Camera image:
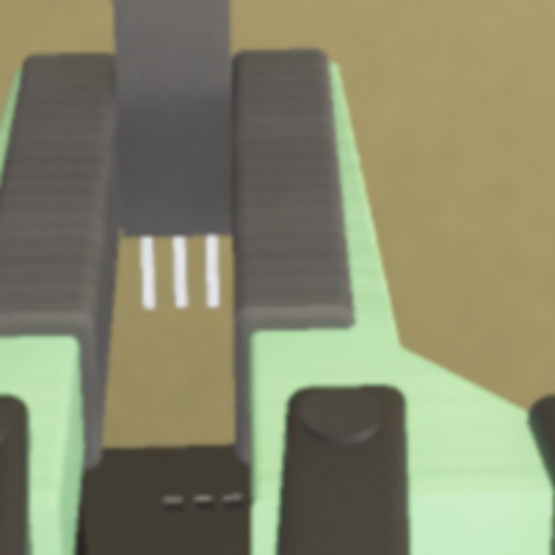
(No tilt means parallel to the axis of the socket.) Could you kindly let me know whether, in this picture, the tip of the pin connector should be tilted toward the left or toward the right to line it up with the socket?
The tip should be tilted toward the left.
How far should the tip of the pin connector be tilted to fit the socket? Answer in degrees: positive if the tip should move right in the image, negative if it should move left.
-5°
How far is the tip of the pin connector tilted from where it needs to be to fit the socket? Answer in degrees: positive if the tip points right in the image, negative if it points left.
+5°
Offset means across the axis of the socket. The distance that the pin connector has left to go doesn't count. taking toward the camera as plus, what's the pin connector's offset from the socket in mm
+0.9 mm
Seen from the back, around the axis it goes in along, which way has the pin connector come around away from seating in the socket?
Clockwise
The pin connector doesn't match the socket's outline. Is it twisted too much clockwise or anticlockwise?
clockwise
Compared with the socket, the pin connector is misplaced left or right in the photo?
Left
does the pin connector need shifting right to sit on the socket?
yes
